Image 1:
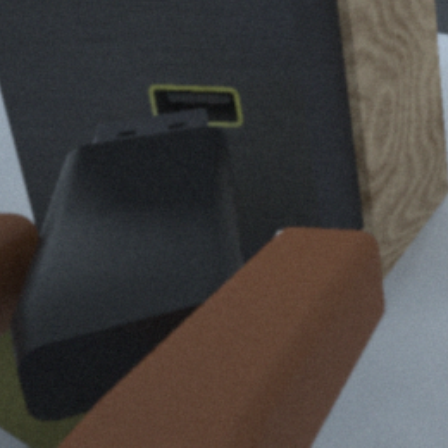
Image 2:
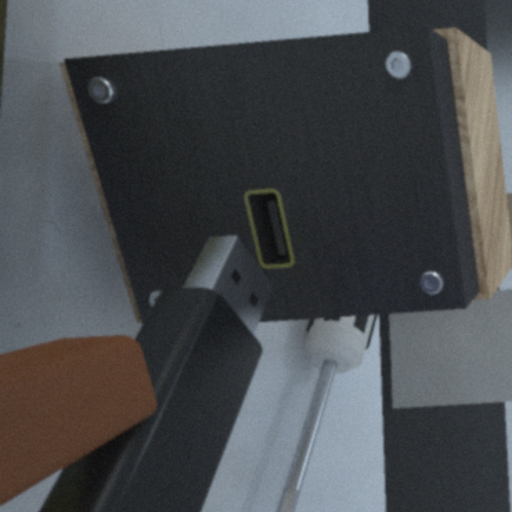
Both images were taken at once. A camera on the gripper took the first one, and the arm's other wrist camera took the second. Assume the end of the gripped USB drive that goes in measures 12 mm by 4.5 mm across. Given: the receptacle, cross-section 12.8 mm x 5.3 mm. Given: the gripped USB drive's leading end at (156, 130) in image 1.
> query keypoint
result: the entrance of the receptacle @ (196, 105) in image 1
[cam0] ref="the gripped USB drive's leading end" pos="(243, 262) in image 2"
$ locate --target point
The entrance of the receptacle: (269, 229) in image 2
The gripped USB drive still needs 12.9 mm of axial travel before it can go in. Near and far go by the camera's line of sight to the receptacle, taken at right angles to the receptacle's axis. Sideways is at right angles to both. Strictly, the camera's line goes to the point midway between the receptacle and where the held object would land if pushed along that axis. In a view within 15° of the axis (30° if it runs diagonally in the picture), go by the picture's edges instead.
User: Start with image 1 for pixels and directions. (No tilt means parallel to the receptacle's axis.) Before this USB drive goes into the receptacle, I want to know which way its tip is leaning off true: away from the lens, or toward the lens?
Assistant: Away from the lens
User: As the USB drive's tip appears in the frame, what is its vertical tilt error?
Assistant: Tip tilted up
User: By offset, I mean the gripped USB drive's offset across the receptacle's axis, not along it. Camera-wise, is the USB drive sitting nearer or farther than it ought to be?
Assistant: nearer
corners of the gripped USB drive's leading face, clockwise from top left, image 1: (98, 123), (205, 107), (210, 136), (104, 154)
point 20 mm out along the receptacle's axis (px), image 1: (90, 163)
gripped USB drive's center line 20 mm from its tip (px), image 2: (195, 366)
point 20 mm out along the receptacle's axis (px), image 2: (198, 248)
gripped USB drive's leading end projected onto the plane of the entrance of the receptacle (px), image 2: (283, 248)
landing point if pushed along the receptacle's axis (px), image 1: (217, 96)
